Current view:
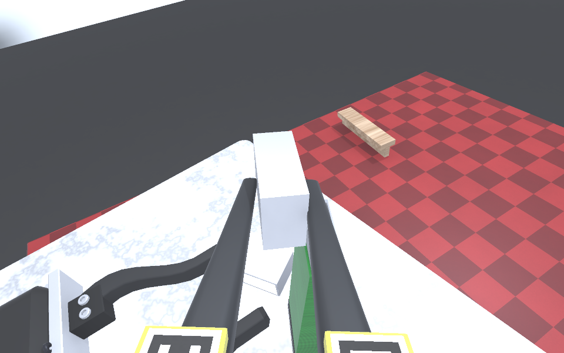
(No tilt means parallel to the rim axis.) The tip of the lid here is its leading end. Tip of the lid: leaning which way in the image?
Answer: Right

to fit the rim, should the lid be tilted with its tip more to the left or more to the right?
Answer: left

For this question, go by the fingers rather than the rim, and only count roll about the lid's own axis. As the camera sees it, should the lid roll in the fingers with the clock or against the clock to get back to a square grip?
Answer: with the clock

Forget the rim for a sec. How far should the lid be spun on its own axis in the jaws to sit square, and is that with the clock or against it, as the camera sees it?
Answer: 8 degrees with the clock

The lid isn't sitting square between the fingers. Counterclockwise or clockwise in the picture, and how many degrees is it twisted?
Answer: Counterclockwise, 8°

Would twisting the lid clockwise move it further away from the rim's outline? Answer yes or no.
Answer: No

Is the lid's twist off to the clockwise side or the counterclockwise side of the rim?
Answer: counterclockwise

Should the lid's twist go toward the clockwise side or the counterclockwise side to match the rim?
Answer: clockwise

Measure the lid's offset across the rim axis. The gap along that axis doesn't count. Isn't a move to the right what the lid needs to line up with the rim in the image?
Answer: Yes

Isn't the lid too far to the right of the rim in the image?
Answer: No
